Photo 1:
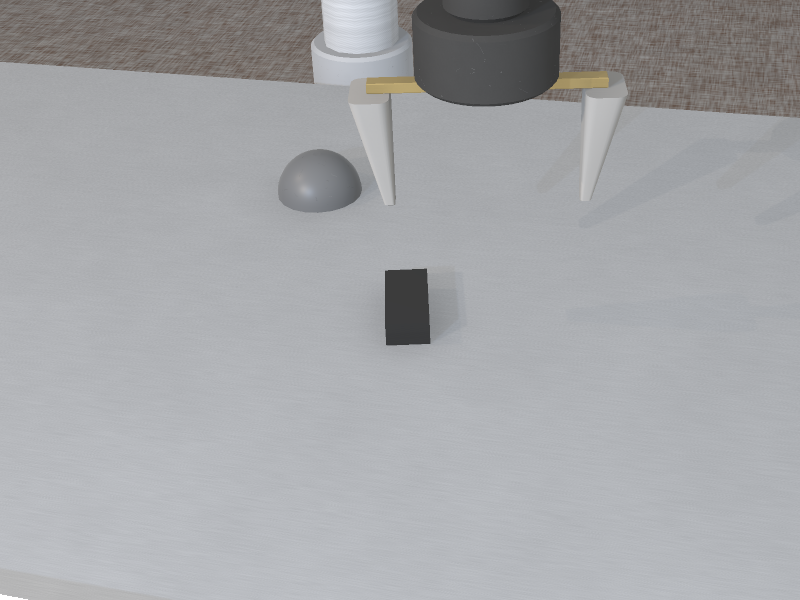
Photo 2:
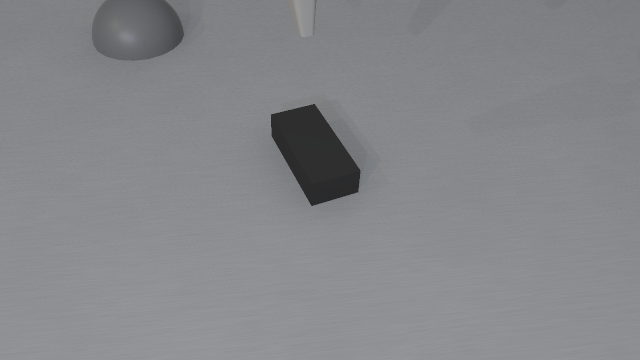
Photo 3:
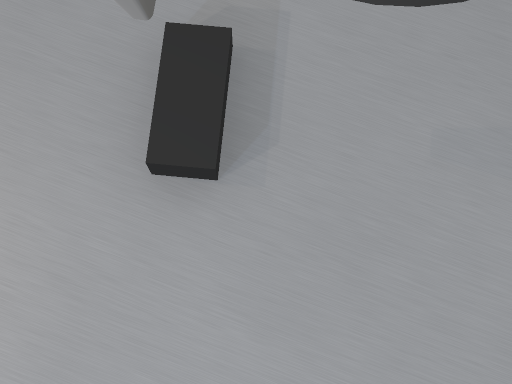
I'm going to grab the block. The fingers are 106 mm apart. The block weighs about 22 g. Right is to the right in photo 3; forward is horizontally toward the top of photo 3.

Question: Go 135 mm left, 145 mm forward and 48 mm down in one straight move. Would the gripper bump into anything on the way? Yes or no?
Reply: No
